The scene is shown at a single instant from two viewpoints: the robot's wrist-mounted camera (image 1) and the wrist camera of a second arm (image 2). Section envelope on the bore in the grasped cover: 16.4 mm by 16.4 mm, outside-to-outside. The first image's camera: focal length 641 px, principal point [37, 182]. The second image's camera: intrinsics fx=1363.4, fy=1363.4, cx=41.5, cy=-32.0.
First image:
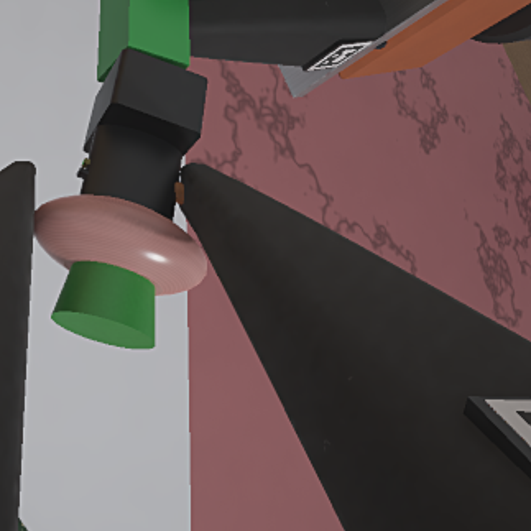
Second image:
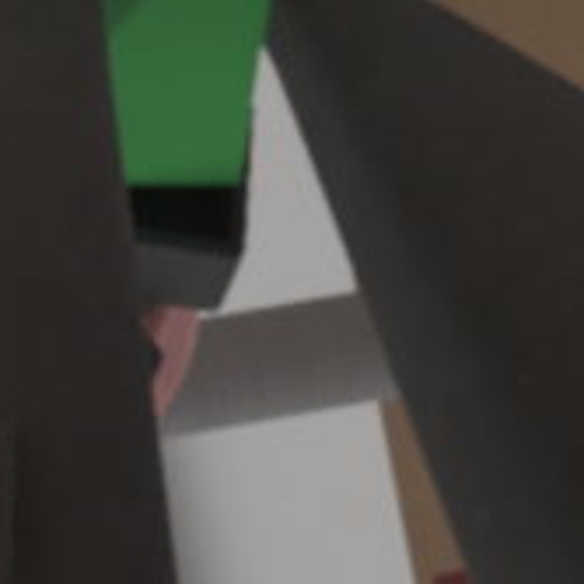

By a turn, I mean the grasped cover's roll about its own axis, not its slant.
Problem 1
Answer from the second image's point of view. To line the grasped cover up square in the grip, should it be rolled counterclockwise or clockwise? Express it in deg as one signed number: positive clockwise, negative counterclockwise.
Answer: 15
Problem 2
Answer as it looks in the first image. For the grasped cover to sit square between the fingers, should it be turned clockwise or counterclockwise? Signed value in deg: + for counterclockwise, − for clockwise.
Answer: 15
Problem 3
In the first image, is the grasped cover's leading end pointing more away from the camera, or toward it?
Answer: away
